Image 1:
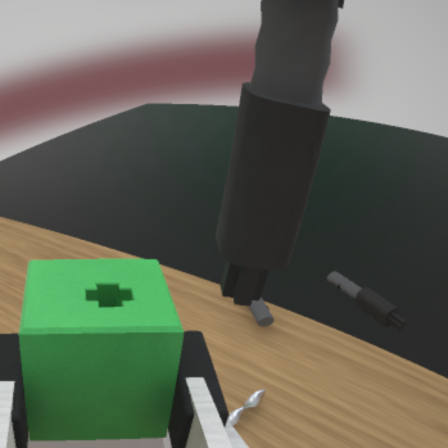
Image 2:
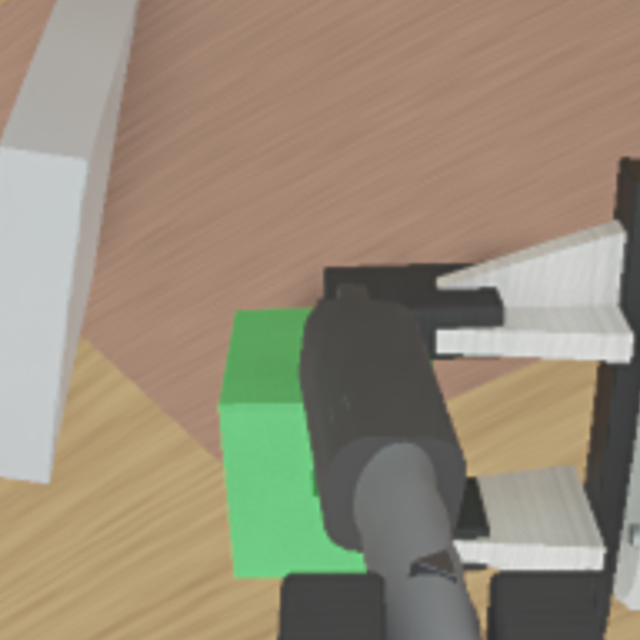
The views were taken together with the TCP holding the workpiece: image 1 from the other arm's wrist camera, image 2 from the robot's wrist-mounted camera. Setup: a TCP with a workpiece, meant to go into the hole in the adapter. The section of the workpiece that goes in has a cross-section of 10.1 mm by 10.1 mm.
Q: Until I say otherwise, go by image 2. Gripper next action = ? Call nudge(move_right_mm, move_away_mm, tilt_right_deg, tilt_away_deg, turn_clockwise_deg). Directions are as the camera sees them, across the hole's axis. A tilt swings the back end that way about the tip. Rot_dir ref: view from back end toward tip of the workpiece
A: nudge(0.0, 33.7, -7, 1, -8)

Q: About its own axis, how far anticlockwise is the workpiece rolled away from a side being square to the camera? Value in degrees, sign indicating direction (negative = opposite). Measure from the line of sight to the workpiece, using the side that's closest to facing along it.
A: -20.0
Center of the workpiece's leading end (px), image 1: [239, 294]
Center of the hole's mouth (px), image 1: [109, 294]
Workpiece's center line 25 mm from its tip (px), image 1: [261, 207]
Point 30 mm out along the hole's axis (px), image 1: [113, 177]
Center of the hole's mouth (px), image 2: [346, 484]
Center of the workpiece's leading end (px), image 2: [347, 311]
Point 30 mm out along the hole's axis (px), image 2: [345, 595]
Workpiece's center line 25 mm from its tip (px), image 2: [367, 389]
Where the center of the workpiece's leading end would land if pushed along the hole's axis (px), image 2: [347, 309]
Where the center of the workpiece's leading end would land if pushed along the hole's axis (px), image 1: [239, 296]

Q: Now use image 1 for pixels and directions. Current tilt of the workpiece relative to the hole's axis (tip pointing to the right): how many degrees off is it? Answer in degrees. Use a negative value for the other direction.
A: -2.4

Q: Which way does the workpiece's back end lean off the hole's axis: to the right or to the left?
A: Right
